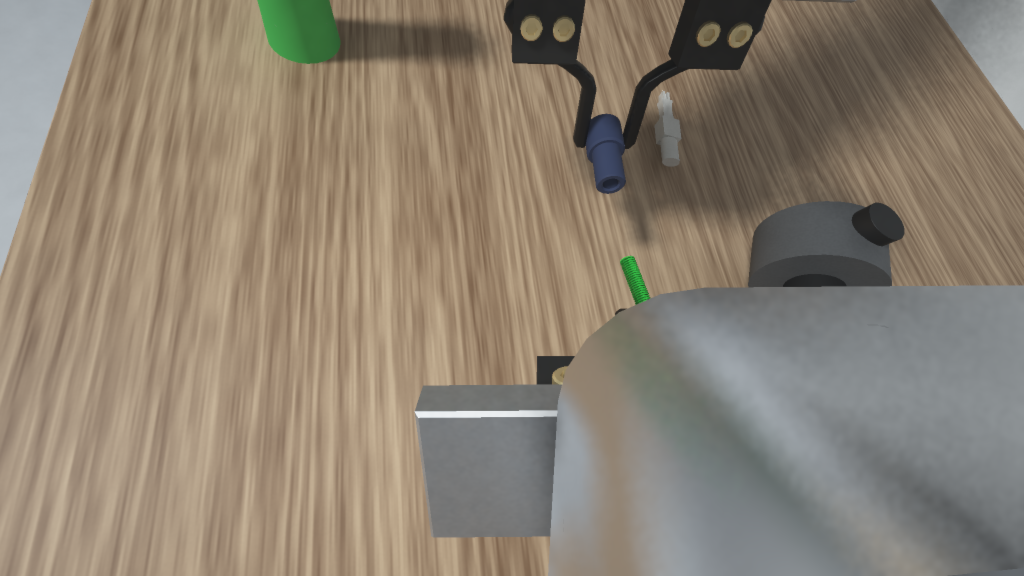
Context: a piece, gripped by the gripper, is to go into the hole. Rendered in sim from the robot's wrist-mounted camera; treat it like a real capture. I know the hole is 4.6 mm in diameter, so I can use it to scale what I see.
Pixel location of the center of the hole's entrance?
(610,185)
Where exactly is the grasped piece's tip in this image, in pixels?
(627,259)
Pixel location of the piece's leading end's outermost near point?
(626,256)
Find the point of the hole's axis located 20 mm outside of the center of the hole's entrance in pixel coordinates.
(619,241)
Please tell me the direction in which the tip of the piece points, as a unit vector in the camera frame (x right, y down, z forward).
[-0.18, -0.88, 0.45]
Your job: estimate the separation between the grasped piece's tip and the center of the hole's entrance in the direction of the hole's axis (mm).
27.9
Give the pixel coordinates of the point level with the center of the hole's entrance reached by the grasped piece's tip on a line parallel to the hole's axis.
(613,176)
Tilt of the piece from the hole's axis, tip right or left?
Left
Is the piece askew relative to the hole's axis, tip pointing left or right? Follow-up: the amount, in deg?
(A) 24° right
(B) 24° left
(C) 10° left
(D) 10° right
C
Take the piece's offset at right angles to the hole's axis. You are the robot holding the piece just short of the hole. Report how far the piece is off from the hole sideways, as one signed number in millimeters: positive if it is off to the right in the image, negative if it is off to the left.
+1.2 mm
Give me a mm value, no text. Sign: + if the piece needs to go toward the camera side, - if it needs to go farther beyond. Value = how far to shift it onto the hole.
-3.4
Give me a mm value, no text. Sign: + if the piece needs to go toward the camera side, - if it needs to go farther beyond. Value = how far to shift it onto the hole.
-3.4
